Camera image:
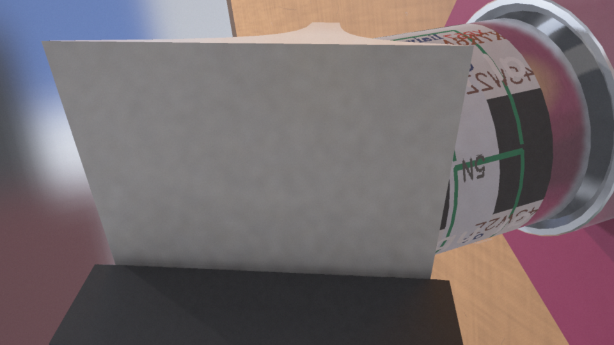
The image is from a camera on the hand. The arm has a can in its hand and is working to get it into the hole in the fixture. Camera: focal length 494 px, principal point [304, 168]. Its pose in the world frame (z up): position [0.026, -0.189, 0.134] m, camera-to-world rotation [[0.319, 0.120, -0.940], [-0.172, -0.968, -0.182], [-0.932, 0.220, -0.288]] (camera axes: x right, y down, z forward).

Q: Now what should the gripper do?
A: It's lined up and straight, so push it straight in.
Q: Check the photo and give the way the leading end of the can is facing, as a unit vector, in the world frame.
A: [0.00, 0.00, -1.00]
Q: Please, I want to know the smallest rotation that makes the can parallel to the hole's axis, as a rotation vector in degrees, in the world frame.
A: [0, 0, 0]
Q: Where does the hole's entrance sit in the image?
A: [513, 120]
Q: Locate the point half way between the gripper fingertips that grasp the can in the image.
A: [325, 157]
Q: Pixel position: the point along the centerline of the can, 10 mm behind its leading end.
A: [476, 129]
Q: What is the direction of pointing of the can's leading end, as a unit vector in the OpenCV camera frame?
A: [0.93, -0.22, 0.29]
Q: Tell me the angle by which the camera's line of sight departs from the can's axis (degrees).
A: 50°
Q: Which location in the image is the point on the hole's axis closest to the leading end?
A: [508, 121]
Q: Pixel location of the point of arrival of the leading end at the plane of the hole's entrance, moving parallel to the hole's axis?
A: [513, 121]
